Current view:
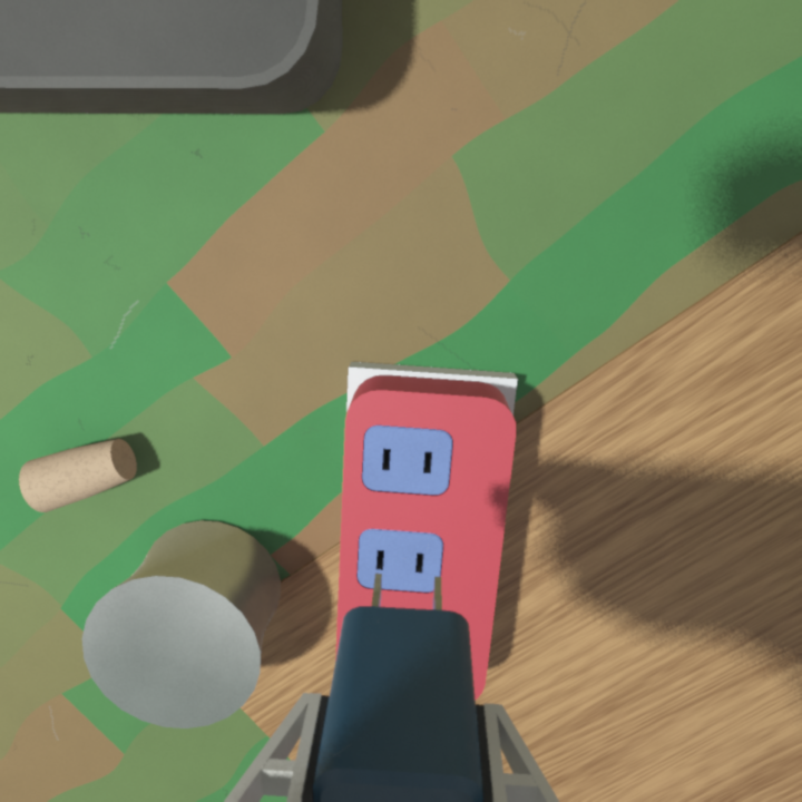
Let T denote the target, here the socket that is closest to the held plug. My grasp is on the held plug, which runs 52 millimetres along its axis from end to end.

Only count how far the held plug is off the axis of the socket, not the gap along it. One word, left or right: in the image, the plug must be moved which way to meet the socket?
left
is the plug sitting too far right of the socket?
yes
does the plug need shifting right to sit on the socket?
no
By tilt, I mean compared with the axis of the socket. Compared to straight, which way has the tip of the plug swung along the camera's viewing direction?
Toward the camera
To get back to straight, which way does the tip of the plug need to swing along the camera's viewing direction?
Away from the camera
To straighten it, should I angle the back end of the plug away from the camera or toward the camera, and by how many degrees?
Toward the camera, 6 degrees
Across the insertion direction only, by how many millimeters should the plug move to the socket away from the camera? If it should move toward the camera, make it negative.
-3.8 mm
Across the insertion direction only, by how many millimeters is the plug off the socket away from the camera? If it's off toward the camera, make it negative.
+3.8 mm
